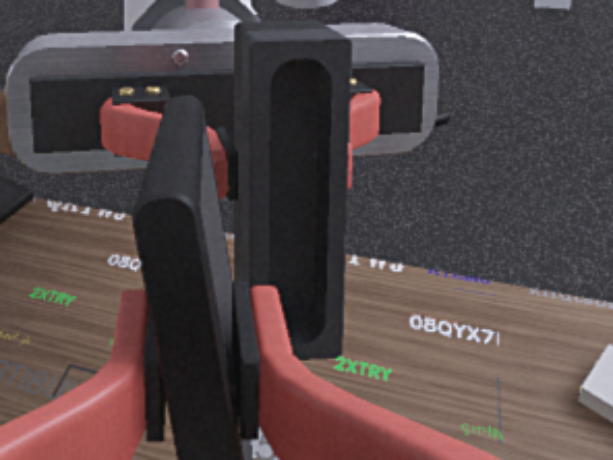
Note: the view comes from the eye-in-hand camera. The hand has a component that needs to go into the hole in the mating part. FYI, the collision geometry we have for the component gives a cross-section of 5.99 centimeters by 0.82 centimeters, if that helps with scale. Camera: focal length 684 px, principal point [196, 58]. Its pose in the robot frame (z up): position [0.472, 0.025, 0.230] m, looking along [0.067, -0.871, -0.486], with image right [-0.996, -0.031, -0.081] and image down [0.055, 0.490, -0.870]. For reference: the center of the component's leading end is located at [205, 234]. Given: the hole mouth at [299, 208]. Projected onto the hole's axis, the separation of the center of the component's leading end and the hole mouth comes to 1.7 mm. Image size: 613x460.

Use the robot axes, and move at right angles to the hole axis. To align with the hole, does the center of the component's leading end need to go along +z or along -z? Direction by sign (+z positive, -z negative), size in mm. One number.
2.0
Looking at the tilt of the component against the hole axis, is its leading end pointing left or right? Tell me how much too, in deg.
5° right
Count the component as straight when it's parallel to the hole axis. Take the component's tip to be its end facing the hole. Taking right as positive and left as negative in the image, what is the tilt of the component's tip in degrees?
5°
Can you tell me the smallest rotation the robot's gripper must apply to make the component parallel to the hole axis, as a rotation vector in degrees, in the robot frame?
[-2, -2, 5]
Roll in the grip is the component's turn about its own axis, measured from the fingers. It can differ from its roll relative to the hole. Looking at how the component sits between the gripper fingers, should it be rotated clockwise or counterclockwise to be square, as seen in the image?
Clockwise
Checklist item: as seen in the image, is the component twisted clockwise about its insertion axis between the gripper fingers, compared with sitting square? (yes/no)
No
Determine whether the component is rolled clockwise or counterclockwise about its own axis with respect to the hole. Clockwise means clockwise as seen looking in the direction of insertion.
Counterclockwise
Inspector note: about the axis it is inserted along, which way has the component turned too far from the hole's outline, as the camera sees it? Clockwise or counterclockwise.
counterclockwise
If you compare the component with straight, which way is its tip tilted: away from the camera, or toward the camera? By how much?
Away from the camera, 4 degrees
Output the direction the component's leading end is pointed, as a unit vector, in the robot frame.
[0.03, -0.94, -0.34]
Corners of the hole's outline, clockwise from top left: [270, 60], [332, 58], [325, 342], [267, 346]
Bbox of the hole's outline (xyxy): [267, 58, 332, 346]
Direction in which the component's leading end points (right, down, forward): [0.02, -0.16, 0.99]
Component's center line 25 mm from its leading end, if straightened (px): [217, 298]
